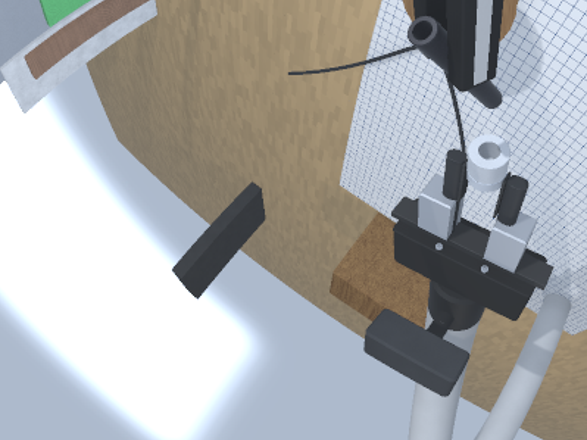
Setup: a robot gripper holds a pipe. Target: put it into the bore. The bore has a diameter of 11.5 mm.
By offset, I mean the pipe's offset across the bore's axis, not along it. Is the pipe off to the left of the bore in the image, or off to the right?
It's off to the left.
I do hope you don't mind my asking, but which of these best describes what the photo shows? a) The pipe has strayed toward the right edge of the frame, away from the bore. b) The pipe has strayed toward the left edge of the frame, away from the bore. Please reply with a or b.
b
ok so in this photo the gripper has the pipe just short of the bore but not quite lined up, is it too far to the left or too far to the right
too far to the left
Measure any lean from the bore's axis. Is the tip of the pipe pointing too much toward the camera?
No
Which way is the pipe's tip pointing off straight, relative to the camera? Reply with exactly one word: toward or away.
away
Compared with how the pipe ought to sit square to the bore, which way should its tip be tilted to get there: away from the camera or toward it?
Toward it
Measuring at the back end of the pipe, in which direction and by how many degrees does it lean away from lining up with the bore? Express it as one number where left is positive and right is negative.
+16.2°
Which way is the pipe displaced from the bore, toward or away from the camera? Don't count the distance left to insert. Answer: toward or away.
away
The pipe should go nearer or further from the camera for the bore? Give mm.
Nearer, 6.1 mm.
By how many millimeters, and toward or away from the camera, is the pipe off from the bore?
6.1 mm away from the camera.
